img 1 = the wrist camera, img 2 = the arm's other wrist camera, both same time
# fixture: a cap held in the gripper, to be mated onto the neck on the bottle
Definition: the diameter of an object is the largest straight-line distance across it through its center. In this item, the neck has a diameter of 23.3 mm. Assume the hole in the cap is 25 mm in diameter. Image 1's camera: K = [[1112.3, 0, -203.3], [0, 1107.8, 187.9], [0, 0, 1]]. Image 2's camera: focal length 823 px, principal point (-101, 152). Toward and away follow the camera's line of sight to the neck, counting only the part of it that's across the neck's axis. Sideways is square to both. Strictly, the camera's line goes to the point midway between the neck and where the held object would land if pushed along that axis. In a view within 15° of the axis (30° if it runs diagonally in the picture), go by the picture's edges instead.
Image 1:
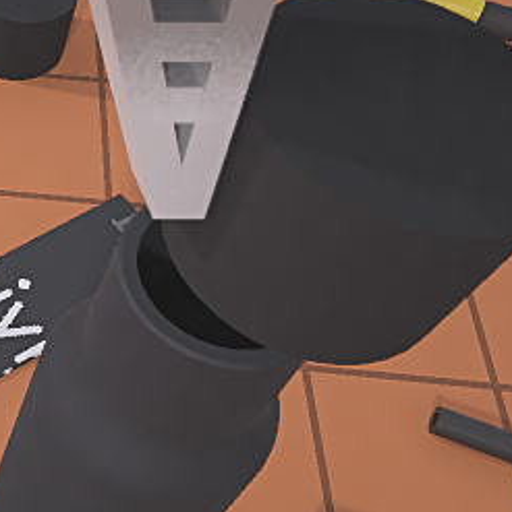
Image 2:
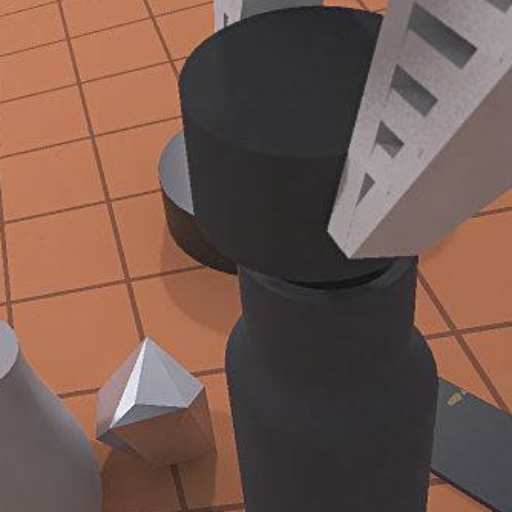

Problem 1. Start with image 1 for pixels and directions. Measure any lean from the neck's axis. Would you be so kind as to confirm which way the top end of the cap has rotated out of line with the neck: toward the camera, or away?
Away
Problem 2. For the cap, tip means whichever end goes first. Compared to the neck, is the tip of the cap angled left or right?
Left.
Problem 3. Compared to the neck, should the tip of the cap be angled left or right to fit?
Right.
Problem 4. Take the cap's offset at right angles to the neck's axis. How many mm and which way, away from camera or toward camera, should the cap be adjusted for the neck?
1.1 mm away from the camera.
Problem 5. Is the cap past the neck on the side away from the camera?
No
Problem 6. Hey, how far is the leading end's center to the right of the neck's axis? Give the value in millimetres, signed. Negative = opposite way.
+4.5
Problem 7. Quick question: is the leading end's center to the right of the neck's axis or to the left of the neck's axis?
right
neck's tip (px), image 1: (225, 272)
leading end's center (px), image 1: (299, 241)
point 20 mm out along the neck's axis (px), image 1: (291, 160)
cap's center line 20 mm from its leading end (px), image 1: (400, 110)
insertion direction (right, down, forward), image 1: [0.00, 0.60, 0.80]
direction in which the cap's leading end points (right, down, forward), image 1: [-0.06, 0.60, 0.80]
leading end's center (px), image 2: (303, 200)
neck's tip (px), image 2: (322, 238)
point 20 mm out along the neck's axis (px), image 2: (319, 129)
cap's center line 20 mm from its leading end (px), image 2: (303, 82)
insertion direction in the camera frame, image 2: [0.31, 0.76, 0.57]
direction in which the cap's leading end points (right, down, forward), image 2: [0.30, 0.73, 0.62]
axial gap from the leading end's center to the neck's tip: 11.5 mm
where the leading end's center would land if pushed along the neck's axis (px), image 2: (306, 260)
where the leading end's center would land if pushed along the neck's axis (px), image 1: (260, 301)
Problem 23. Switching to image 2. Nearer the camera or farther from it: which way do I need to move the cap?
Farther from it.
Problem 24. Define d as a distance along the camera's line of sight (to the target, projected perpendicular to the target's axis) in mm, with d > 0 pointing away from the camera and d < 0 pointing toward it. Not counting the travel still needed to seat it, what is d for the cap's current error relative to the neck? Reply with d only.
-4.2
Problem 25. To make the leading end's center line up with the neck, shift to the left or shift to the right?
right
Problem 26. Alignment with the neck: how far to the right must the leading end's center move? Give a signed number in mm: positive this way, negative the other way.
+2.1
